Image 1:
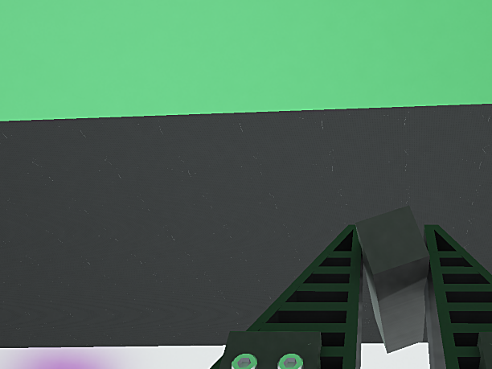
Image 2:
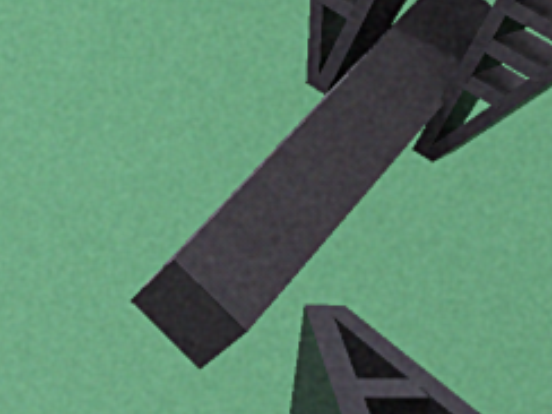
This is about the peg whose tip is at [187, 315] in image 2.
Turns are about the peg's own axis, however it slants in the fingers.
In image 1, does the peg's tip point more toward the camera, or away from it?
Away

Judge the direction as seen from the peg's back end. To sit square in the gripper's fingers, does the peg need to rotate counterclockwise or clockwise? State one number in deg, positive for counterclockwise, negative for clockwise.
-19
